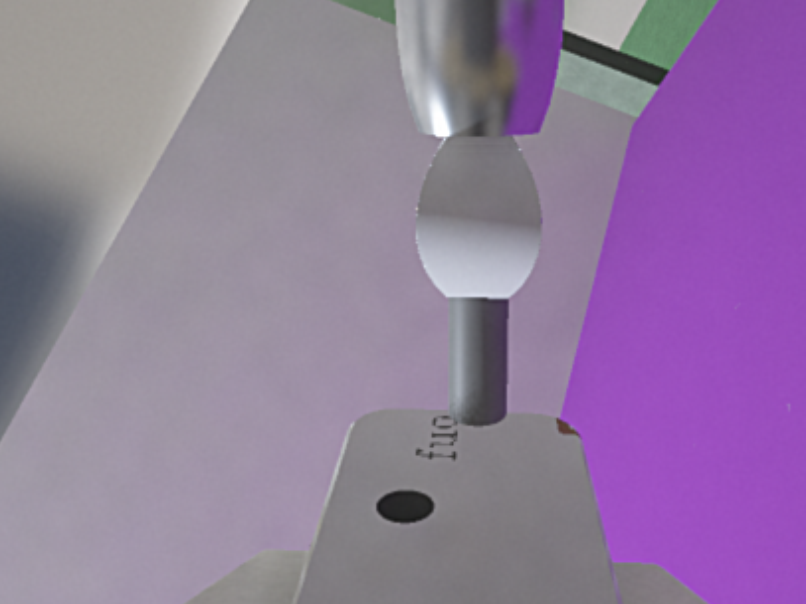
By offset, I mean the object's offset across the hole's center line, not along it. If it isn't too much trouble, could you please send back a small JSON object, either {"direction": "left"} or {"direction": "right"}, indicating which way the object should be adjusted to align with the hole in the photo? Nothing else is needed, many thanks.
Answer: {"direction": "left"}
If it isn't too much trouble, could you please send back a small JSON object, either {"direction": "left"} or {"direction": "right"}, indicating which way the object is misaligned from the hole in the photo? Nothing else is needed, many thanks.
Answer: {"direction": "right"}
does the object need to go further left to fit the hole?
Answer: yes
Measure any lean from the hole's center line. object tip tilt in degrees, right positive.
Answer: 2
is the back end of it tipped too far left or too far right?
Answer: left
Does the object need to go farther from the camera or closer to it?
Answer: Farther from the camera, by 2.7 mm.
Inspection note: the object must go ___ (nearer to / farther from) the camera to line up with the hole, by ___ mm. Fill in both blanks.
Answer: Farther from, 2.7 mm
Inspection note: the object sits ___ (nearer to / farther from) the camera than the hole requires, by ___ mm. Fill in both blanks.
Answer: Nearer to, 2.7 mm
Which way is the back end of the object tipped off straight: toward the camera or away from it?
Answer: The back end is tipped away from the camera.
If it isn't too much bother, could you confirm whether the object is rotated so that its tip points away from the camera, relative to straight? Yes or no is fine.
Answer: No
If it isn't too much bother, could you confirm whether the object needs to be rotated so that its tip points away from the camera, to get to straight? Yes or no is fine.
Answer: Yes
